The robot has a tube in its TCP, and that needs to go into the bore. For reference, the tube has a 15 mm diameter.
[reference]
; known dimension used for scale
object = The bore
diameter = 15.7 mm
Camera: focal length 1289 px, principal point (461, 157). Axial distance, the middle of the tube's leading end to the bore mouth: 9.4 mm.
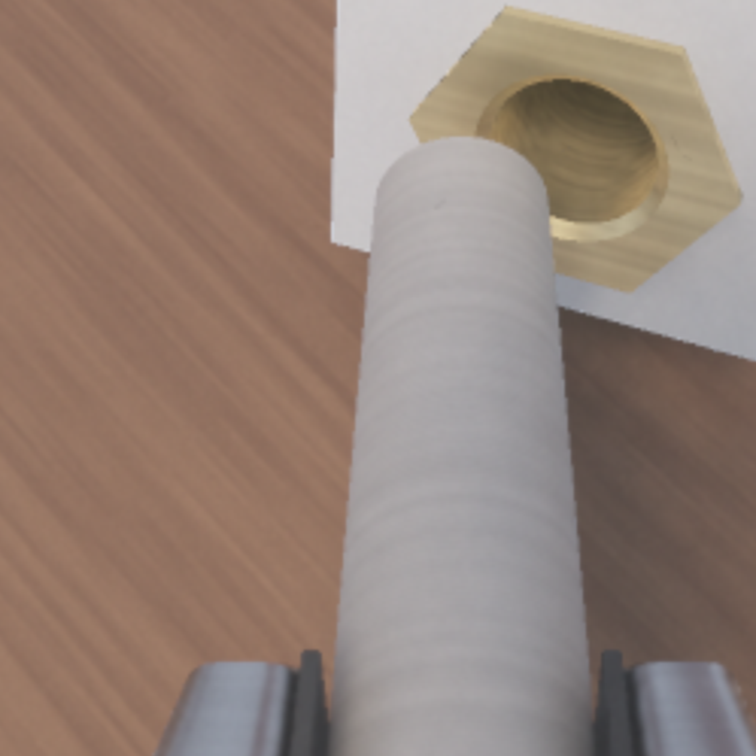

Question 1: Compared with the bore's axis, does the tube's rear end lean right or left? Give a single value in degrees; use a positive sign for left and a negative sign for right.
-17
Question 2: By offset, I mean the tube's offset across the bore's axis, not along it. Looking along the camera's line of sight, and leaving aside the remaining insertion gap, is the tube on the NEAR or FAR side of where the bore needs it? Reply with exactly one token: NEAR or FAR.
FAR
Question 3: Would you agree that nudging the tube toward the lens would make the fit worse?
No
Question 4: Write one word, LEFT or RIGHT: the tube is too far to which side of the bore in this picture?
LEFT
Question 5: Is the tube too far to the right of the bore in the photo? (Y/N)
N
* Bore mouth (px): (569, 161)
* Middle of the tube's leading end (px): (461, 207)
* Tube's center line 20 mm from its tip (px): (461, 376)
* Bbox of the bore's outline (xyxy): [486, 86, 655, 230]
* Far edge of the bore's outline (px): (539, 219)
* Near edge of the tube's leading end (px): (489, 140)
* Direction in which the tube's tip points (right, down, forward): [0.00, -0.59, 0.81]
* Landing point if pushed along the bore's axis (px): (493, 148)
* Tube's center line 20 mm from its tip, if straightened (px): (377, 364)
